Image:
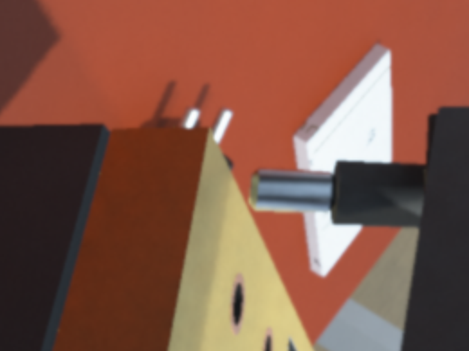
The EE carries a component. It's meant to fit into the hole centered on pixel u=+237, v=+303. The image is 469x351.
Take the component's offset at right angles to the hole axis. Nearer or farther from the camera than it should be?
nearer

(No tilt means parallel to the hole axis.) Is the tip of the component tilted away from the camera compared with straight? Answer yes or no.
no

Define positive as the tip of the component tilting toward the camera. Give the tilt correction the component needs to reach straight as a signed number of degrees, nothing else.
-16

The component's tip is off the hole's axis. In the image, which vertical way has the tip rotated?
Up

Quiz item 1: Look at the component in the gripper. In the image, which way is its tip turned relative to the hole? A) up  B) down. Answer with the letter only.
A

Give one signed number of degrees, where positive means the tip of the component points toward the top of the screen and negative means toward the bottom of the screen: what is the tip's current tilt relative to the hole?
2

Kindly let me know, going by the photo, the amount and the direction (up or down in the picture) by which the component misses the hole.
Up, 15.1 mm

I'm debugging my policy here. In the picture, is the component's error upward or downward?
Upward
